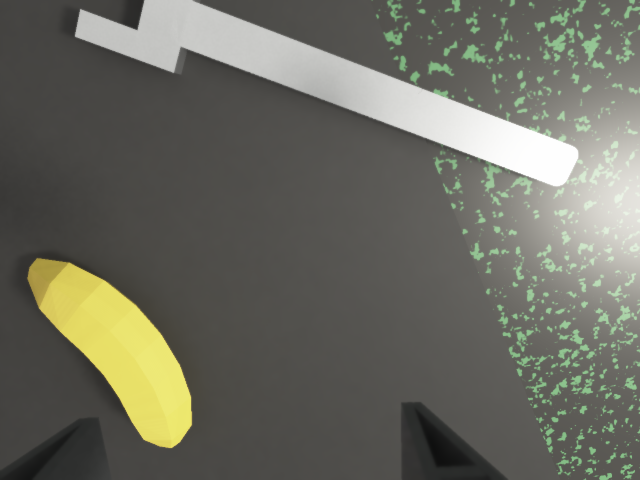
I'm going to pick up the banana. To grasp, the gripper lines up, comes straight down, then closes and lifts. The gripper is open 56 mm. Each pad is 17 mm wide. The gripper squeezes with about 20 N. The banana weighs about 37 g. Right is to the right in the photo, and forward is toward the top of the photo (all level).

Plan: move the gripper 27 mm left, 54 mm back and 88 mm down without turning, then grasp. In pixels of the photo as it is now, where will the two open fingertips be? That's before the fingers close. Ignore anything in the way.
(152, 410) and (290, 404)

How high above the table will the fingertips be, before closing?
18 mm

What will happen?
A finger hits the banana on the way in.
